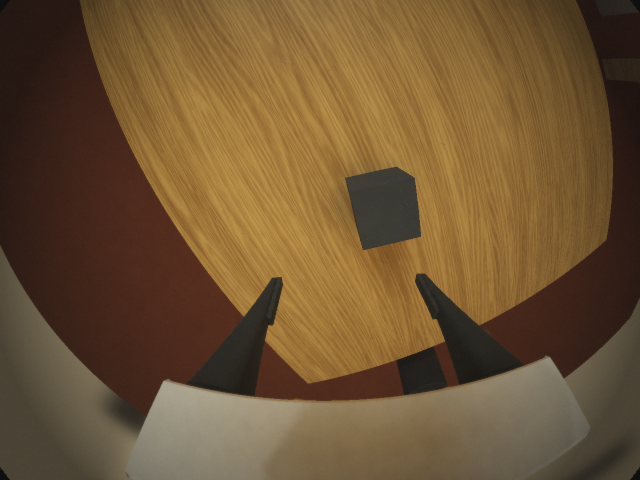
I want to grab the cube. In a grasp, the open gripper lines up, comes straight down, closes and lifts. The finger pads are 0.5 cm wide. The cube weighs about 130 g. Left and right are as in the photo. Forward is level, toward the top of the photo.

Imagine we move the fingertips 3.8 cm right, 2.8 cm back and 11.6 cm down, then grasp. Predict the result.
A finger catches its edge, and pushes it aside.

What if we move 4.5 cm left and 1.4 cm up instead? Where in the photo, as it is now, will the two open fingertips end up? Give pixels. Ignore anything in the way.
[187, 292] and [323, 297]

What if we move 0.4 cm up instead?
[281, 285] and [417, 282]

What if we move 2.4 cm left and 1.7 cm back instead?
[242, 303] and [365, 304]

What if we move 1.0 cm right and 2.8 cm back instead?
[304, 321] and [420, 316]
